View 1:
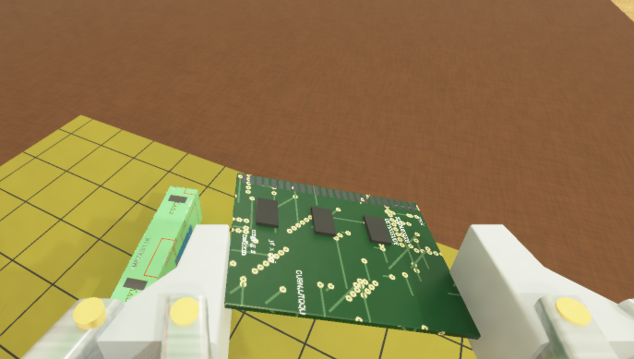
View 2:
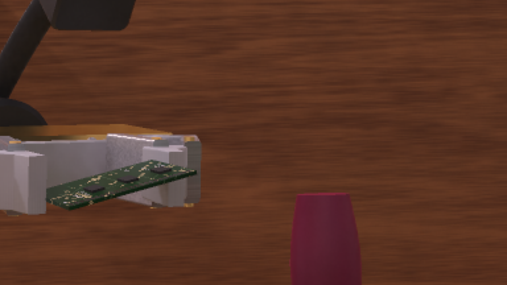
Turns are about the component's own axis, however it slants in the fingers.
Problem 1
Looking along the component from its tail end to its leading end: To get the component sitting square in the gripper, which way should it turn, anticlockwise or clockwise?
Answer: anticlockwise
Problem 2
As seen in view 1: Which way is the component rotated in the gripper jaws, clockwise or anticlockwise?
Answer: clockwise
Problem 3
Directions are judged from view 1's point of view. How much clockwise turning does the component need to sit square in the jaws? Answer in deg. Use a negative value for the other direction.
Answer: -12.2
